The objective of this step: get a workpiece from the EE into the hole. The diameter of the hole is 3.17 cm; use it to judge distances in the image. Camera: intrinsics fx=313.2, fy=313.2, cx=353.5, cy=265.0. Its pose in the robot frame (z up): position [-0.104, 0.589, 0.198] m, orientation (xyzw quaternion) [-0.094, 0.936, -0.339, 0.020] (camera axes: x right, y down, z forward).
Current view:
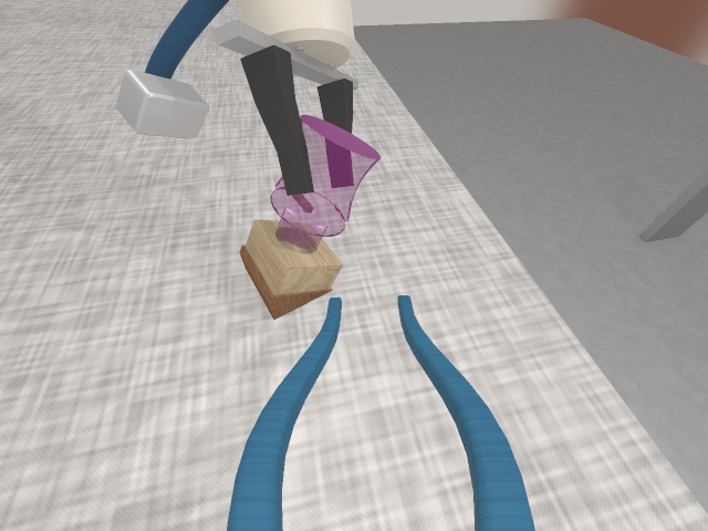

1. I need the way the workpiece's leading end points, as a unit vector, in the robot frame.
[0.36, 0.35, -0.87]

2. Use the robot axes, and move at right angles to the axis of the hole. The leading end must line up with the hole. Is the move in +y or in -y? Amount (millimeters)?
3.8 mm -y

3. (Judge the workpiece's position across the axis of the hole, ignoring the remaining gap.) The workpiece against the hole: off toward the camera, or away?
toward the camera

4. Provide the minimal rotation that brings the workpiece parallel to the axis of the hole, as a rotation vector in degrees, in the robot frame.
[0, 0, 0]

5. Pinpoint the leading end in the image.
(298, 235)

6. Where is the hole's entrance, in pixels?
(297, 239)

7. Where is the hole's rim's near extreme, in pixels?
(292, 250)

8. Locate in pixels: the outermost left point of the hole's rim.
(276, 230)

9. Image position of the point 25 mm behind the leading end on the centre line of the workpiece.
(311, 205)

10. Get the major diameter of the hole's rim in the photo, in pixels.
45

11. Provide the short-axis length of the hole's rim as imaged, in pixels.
22

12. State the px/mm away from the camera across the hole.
0.7

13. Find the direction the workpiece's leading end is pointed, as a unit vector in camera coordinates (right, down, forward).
[-0.44, 0.76, 0.48]

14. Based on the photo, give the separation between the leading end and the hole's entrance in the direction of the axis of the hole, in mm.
5.6

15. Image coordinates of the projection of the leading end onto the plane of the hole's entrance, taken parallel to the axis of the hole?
(295, 242)
